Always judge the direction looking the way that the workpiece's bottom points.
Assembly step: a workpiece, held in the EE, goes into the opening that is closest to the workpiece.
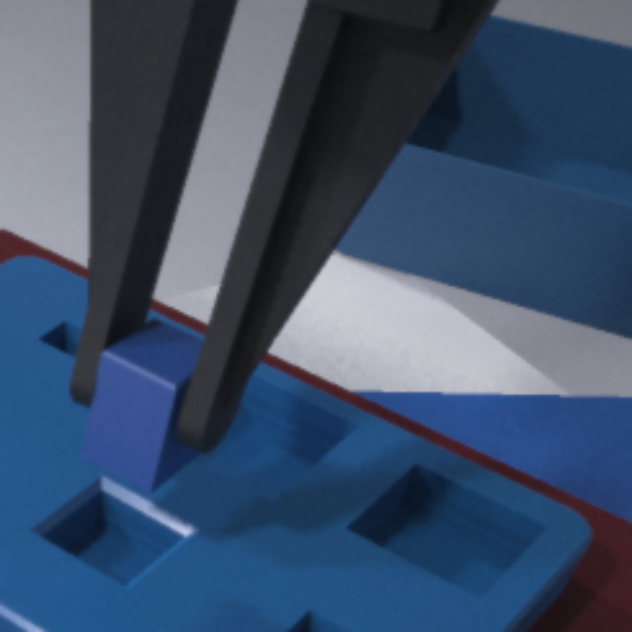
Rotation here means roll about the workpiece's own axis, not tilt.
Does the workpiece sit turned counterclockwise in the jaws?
No
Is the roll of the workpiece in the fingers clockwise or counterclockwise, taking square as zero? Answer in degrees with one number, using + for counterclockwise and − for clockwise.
-6
